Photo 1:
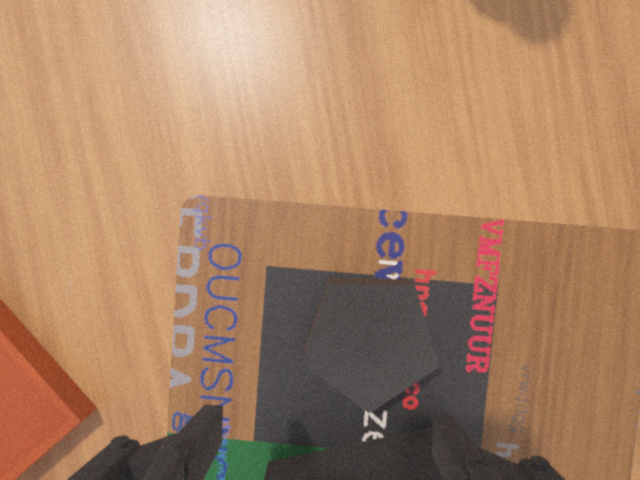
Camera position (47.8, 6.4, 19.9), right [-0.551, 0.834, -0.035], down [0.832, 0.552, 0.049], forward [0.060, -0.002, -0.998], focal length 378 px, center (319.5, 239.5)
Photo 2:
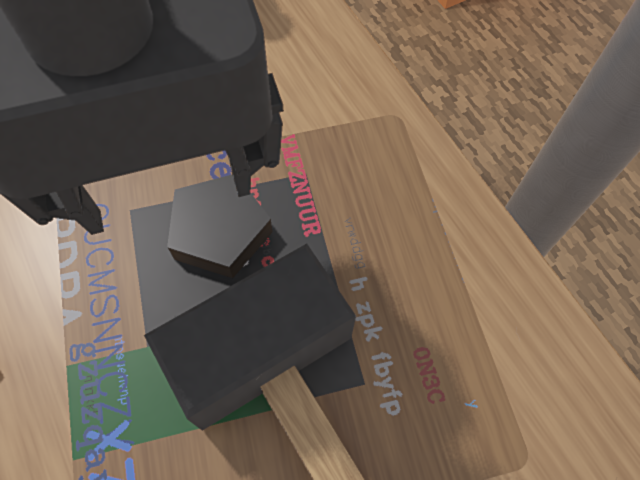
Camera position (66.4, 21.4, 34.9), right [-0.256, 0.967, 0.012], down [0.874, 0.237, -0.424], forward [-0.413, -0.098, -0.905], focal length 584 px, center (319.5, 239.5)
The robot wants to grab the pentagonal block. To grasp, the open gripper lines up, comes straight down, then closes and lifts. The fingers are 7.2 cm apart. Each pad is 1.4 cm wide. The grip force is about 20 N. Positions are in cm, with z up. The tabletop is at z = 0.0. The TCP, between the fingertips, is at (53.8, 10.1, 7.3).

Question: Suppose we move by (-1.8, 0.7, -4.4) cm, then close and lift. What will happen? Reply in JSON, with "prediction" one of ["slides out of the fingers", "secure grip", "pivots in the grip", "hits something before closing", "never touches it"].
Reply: {"prediction": "never touches it"}

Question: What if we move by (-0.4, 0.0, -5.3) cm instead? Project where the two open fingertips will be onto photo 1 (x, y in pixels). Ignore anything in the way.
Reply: (258, 359) and (408, 366)

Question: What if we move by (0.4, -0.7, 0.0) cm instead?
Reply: (200, 423) and (409, 433)

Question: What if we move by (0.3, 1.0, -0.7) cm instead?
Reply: (247, 436) and (447, 445)

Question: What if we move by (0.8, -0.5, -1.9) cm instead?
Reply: (213, 408) and (396, 417)
